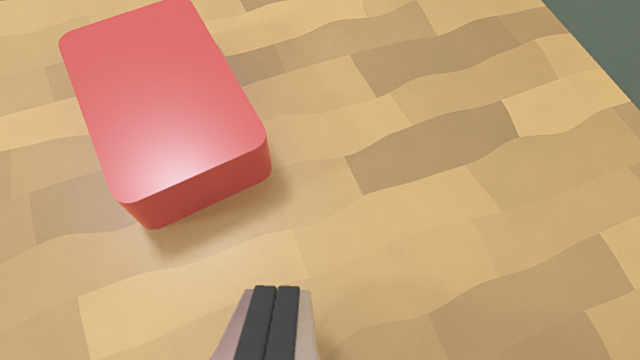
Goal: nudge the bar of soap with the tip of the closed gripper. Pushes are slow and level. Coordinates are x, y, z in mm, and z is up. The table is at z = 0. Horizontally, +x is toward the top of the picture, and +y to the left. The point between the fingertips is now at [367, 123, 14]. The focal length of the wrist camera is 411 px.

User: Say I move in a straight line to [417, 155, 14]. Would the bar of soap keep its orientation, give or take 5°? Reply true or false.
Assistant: true
